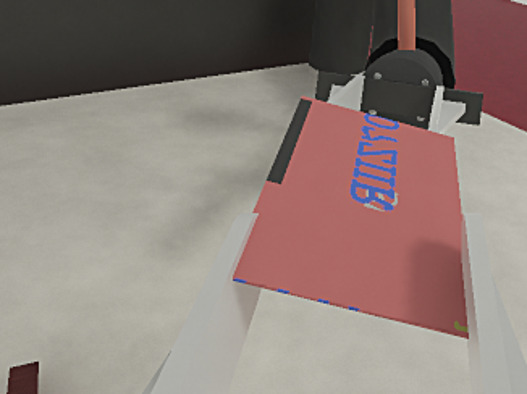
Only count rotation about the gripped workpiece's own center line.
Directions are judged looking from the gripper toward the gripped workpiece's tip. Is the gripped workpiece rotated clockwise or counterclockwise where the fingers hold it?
Clockwise
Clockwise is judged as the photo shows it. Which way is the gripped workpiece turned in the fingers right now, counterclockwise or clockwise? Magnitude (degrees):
Clockwise, 17.0 deg
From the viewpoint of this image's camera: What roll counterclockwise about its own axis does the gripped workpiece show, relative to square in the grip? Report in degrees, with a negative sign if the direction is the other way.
-17.0
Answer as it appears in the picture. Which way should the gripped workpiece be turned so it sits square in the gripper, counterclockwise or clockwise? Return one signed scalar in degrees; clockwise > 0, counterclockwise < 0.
-17.0
